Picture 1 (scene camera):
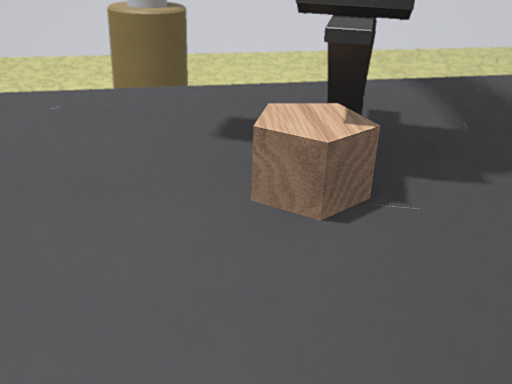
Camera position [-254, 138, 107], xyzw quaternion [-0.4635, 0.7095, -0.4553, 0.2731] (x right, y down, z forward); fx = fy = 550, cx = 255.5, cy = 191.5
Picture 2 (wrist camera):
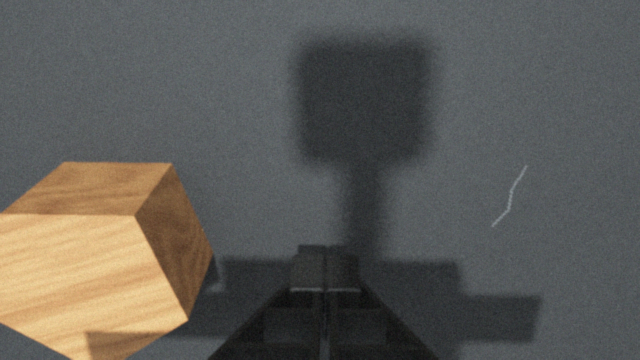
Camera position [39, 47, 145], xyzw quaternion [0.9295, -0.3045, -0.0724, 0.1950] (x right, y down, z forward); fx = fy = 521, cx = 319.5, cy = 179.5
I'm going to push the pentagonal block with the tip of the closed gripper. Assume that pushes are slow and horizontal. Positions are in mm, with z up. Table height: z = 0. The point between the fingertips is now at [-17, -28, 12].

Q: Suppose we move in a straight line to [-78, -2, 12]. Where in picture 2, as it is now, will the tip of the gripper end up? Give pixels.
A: [125, 316]

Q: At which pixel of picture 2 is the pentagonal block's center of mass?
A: [108, 256]

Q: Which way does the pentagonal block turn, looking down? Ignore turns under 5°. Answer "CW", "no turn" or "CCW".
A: CW

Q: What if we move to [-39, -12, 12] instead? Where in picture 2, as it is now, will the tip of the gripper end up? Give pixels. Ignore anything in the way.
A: [238, 280]
